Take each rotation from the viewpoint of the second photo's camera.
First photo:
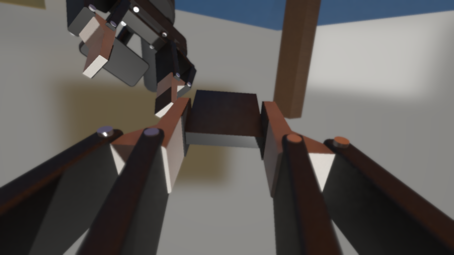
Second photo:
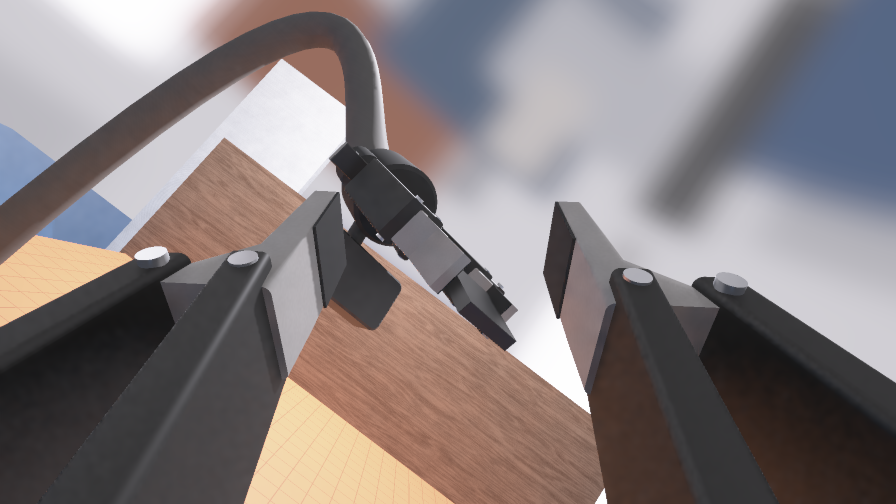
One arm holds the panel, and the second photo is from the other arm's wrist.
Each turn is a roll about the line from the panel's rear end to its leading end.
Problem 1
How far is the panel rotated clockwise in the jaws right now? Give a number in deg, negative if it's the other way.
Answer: -2
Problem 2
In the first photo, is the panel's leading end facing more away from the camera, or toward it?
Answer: Away
